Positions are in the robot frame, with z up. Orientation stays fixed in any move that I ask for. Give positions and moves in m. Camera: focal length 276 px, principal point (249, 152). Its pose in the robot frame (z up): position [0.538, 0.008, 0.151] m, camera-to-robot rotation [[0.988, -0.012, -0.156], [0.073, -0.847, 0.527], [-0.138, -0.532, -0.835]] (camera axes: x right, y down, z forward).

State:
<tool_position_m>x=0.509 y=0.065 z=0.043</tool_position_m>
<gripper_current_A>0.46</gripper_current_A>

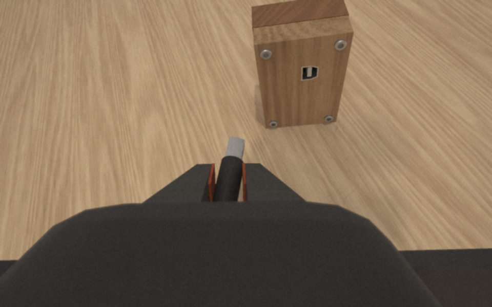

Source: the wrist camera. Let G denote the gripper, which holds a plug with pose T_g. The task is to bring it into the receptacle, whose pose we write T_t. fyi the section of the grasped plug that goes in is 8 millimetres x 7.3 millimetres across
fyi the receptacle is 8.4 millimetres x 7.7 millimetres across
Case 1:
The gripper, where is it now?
x=0.509 y=0.065 z=0.043

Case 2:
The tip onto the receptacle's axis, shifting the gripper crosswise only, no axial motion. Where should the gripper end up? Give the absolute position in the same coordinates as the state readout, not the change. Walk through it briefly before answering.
Now at x=0.509 y=0.065 z=0.043
Move by x=0.039 y=0.003 z=0.003
x: 0.509 + 0.039 = 0.548
y: 0.065 + 0.003 = 0.068
z: 0.043 + 0.003 = 0.046
Final answer: x=0.548 y=0.068 z=0.046
